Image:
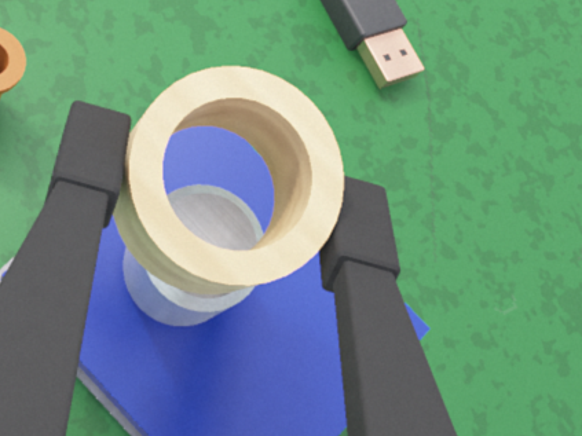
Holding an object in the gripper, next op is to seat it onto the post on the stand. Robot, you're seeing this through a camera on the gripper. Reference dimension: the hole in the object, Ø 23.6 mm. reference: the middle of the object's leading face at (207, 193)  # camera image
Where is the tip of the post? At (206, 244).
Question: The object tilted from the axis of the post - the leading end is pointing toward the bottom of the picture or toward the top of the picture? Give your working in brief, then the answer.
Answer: Leading end at (207, 193)
20 mm back along its center line: (235, 174)
If it were straight, that would be at (234, 165)
The difference has a component of 9.2 px toward the bottom of the picture
At about 6.34 px/mm, that's 9.2 / 6.34 = 1.5 mm
Its tail end leans asin(1.5 / 20) = 4° that way, so its leading end points toward the top of the picture
=> Up
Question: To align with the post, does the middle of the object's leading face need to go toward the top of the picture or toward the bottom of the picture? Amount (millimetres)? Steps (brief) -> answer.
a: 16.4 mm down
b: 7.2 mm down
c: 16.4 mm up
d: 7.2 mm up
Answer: Leading end at (207, 193), post at (206, 244)
Gap along the axis ≈ 7.9 mm
Pushed straight on, it lands at (197, 203)
Its miss has a component of 40.8 px toward the top of the picture
Scale that way ≈ 5.65 px/mm
Offset = 40.8 / 5.65 = 7.2 mm
=> b
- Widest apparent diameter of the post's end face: 107 px
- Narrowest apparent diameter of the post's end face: 101 px
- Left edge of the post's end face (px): (154, 243)
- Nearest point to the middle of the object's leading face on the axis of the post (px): (216, 236)
